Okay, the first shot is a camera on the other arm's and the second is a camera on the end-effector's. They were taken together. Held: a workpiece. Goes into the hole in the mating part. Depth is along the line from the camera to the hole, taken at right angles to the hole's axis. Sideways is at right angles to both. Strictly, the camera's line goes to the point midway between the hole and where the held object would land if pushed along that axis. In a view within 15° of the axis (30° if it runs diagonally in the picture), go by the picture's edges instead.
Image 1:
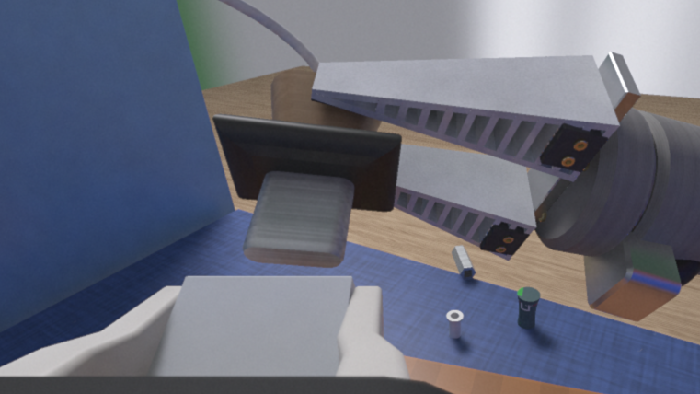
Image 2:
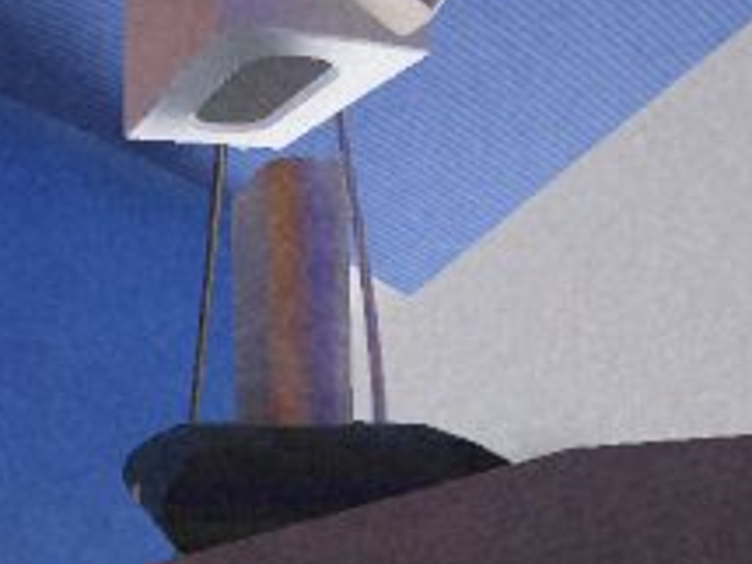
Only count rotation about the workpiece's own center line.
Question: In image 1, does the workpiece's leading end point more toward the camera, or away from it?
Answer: toward

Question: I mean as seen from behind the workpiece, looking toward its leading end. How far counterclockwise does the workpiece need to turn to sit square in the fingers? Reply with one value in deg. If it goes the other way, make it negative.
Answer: 8.3

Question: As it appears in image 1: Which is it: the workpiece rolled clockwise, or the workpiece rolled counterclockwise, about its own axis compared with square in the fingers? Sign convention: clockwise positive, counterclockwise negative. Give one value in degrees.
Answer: -8.3

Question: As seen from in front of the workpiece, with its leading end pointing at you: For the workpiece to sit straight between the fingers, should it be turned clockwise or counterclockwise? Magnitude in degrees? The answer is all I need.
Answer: clockwise, 8.3°

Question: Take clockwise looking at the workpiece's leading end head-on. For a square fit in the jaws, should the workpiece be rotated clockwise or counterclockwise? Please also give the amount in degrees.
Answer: clockwise, 8.3°
